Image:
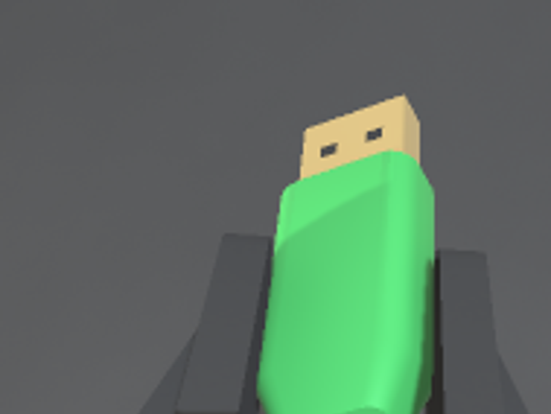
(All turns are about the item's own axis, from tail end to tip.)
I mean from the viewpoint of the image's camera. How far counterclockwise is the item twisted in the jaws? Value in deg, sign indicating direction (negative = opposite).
28.3
